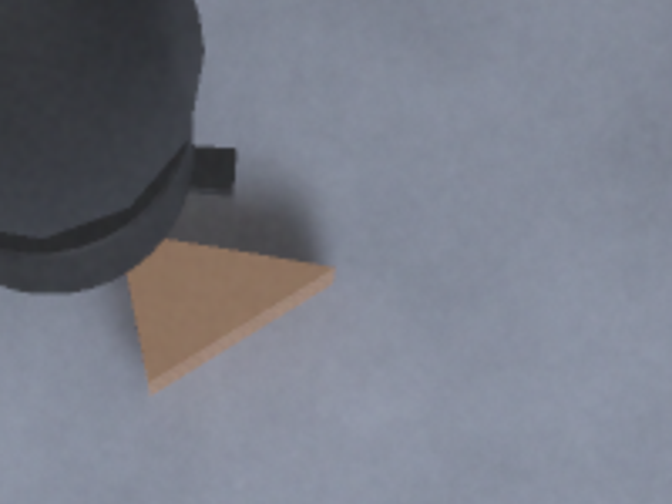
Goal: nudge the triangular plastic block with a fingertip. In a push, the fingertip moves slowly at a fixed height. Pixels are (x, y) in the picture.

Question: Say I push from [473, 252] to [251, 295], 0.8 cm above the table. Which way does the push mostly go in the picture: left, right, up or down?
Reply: left

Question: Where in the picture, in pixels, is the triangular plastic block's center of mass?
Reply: [201, 301]

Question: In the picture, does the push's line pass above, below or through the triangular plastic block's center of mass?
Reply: Through it

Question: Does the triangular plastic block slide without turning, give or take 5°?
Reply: Yes.
